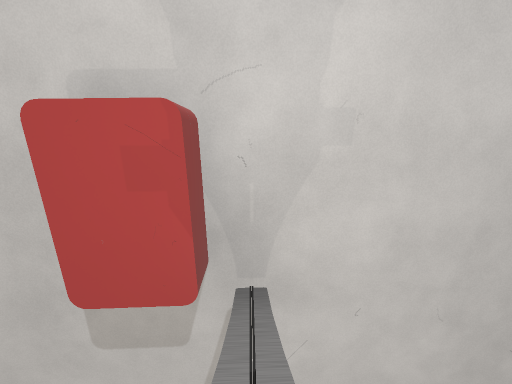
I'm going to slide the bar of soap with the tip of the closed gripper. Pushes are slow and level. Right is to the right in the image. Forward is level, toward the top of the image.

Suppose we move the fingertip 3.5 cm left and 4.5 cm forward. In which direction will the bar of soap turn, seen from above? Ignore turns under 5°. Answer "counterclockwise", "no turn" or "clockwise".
no turn

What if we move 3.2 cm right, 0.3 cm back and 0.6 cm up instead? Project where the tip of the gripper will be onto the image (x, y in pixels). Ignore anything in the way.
(317, 308)

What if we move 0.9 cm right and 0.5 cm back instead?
(268, 303)

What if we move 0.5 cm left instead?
(241, 294)
